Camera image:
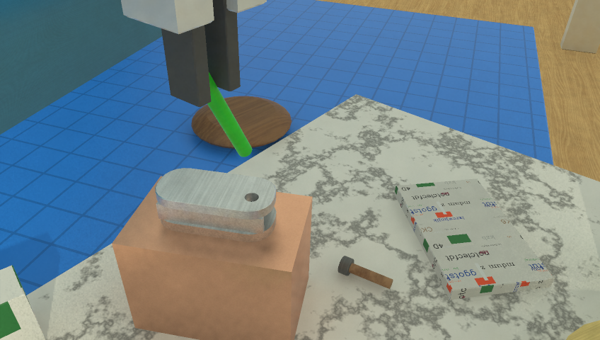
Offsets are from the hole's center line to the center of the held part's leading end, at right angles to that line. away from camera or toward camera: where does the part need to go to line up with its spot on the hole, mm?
toward camera, 2.0 mm

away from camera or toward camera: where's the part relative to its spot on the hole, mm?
away from camera, 2.0 mm

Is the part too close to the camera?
No.

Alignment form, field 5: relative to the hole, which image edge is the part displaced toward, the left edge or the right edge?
Left edge

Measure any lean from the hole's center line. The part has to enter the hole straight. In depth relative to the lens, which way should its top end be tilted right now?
Away from the lens

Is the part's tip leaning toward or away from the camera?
It's leaning away from the camera.

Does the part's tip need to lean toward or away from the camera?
It needs to lean toward the camera.

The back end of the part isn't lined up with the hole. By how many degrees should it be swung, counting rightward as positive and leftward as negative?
+17°

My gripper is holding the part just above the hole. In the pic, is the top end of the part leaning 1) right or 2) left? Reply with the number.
2
